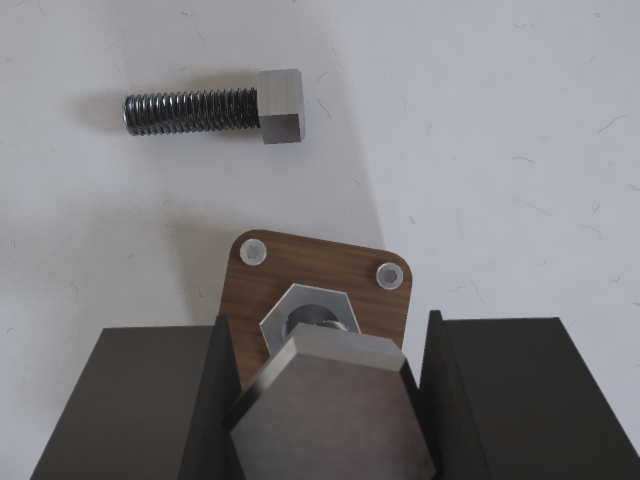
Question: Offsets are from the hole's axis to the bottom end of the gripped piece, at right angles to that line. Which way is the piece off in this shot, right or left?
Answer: It's off to the right.

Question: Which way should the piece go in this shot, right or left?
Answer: It should go left.

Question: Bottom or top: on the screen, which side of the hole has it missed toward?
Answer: bottom

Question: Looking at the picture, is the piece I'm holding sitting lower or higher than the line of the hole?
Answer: lower

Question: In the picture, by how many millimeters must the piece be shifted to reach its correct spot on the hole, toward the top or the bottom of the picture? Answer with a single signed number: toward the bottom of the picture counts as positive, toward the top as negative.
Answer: -1 mm
